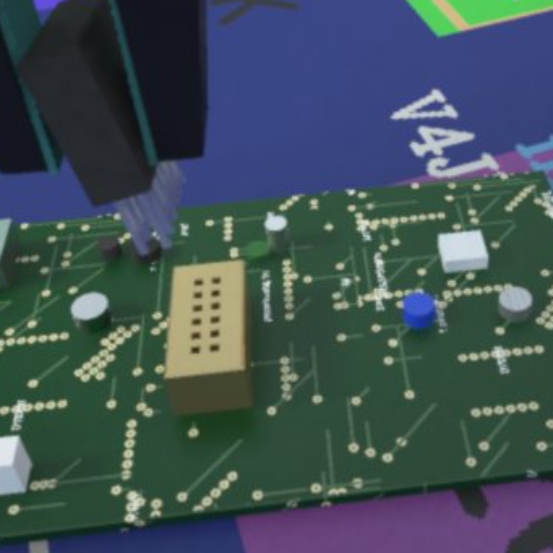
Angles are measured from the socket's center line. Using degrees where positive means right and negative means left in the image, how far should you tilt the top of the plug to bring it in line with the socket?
12°
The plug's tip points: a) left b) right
b
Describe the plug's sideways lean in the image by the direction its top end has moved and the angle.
Left, 12°
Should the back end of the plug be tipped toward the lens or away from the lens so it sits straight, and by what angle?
Toward the lens, 12°
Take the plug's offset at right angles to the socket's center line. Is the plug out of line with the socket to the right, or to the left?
left
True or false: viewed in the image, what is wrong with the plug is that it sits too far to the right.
False
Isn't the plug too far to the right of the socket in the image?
No
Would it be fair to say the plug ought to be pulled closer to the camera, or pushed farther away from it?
pushed
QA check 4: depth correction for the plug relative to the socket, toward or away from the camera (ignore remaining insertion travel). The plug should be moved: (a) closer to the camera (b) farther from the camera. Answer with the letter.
b
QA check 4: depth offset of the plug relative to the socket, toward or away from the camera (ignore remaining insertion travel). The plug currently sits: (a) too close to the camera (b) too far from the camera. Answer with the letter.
a
